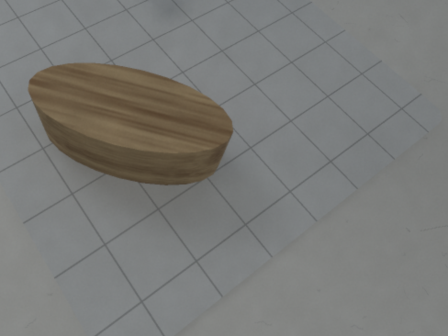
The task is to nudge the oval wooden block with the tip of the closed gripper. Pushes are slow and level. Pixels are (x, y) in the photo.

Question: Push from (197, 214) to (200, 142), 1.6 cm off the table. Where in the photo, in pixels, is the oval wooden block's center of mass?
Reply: (130, 125)

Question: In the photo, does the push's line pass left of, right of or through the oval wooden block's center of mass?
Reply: Right of it

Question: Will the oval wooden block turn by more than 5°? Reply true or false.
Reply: true
